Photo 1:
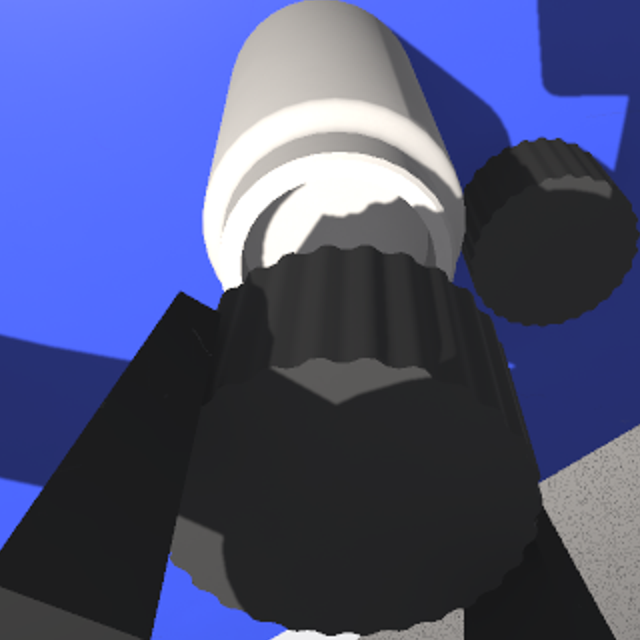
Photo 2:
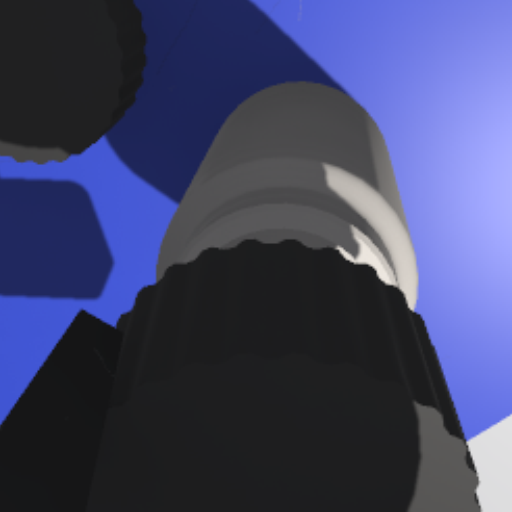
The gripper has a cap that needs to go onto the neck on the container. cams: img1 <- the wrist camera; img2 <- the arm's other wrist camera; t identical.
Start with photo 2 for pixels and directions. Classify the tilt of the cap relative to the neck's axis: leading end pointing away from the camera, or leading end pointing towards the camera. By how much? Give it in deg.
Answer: Towards, 3 degrees
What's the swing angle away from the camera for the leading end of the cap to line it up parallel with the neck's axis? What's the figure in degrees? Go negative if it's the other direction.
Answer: 3
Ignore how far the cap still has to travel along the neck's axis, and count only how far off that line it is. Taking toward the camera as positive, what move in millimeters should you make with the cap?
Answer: -4 mm
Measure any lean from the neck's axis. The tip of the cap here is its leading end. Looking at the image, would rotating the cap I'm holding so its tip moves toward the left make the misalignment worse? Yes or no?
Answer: Yes
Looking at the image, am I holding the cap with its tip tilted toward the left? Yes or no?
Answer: Yes
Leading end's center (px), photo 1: (348, 391)
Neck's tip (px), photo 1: (339, 272)
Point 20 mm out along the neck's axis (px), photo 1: (343, 325)
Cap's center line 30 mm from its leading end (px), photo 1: (346, 512)
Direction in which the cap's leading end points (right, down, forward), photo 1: [0.00, -0.62, 0.78]
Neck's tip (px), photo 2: (281, 325)
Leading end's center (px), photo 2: (270, 396)
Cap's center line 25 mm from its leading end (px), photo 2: (270, 497)
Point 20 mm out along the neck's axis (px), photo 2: (276, 371)
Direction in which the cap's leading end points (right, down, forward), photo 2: [0.00, -0.62, 0.78]
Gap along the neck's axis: 35 mm
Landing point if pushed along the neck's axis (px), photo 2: (281, 308)
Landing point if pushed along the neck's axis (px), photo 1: (339, 287)
